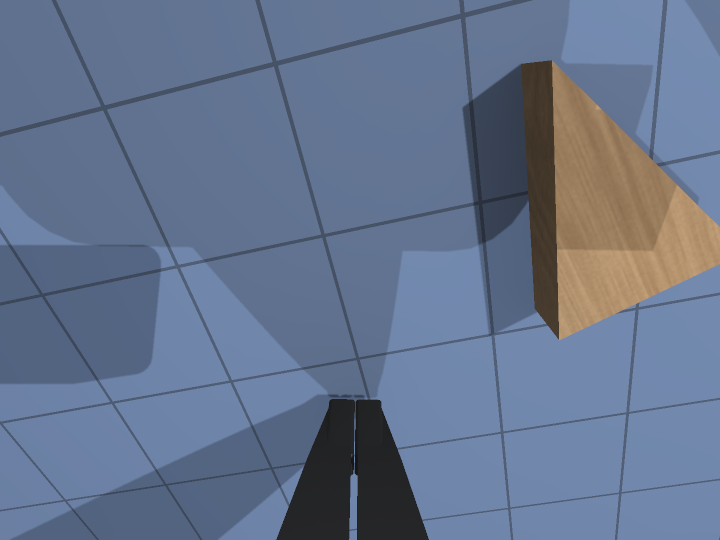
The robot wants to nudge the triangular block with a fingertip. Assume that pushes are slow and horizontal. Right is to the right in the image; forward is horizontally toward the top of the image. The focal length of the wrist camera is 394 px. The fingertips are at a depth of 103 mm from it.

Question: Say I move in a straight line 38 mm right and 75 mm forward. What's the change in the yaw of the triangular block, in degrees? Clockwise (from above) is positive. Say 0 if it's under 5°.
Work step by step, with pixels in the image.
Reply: The push goes from (355, 408) to (563, 90).
In the image, it goes mostly up.
The center of mass is at (601, 221). Projected to the push's height, it's at (596, 218).
The push's line passes left of the center of mass.
Pushing up, left of the center of mass, turns it clockwise.
Answer: 25
